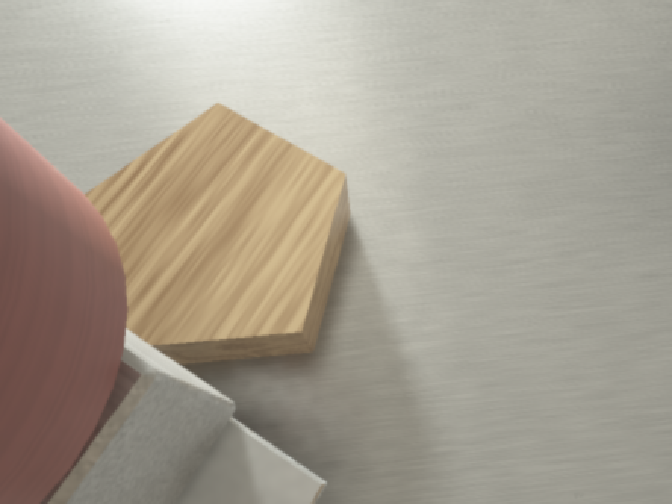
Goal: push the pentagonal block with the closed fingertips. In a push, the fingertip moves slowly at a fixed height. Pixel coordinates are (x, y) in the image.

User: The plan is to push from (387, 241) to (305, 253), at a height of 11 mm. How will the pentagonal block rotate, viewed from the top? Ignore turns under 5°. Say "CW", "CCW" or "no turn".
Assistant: no turn
